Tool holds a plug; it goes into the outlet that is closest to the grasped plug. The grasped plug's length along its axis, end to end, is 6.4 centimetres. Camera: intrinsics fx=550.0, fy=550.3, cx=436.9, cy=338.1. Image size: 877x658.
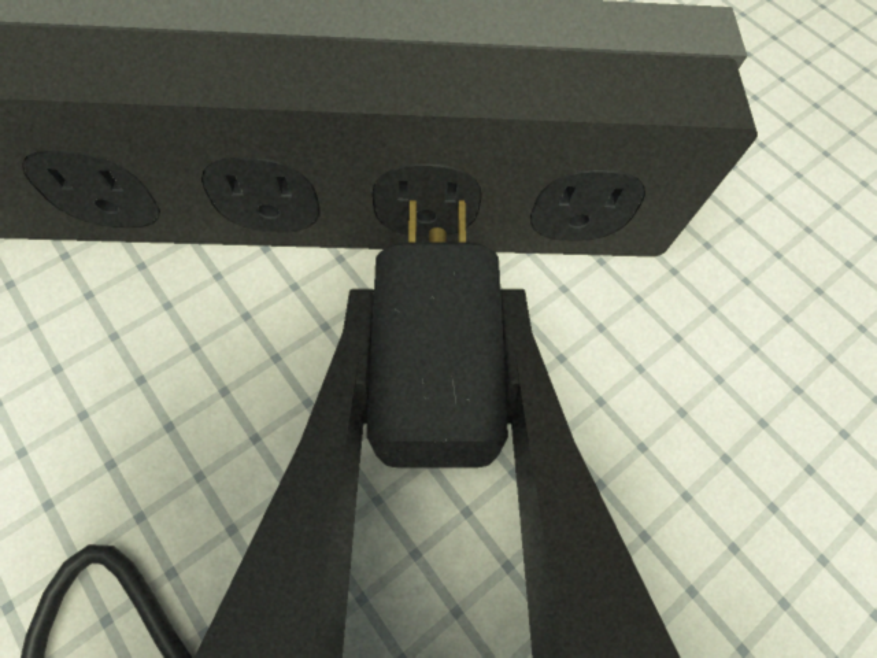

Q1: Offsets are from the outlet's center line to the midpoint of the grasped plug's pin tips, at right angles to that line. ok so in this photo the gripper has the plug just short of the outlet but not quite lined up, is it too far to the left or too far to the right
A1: too far to the right
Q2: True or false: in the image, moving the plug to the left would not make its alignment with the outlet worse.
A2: True
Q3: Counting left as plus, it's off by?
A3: -2.9 mm
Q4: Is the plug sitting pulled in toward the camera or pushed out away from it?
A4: Pushed out away from the camera, 2.1 mm.
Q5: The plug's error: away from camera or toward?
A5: Away from the camera.
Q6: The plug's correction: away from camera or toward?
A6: Toward the camera.
